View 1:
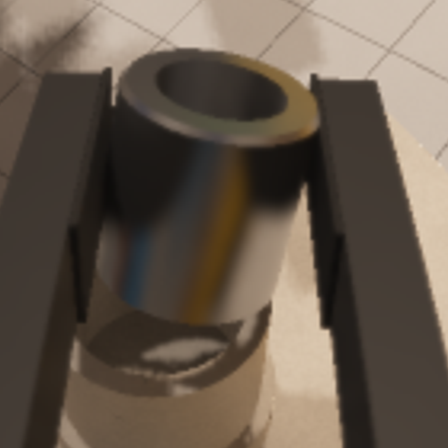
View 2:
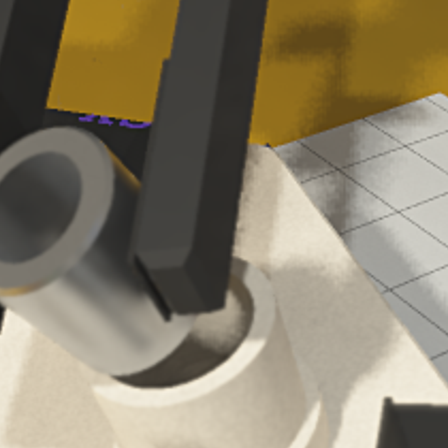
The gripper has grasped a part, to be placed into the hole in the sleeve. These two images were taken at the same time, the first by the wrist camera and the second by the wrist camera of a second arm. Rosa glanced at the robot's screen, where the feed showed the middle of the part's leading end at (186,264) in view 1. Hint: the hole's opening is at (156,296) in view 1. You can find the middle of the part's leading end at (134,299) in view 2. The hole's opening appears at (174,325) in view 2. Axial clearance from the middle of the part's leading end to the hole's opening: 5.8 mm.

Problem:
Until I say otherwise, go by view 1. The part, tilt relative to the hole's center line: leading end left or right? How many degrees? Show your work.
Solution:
Leading end at (186,264)
20 mm back along its center line: (217,110)
If it were straight, that would be at (186,141)
The difference has a component of 33.1 px right
At about 9.89 px/mm, that's 33.1 / 9.89 = 3.3 mm
Its back end leans asin(3.3 / 20) = 9° that way, so its leading end points left
Answer: Left, 9°

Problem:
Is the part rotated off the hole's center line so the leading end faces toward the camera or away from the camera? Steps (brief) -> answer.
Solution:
If it were straight, the part would be seen about 37° from end-on
It's seen about 54° from end-on
Its back end leans 54 - 37 = 17° away from the camera, so its leading end points toward the camera
Answer: Toward
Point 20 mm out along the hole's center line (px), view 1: (151,183)
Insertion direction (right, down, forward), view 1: [-0.01, 0.66, 0.75]
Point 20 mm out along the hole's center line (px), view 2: (122,208)
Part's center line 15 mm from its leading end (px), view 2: (68,241)
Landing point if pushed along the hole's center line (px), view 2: (148,330)
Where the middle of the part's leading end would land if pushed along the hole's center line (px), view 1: (186,293)
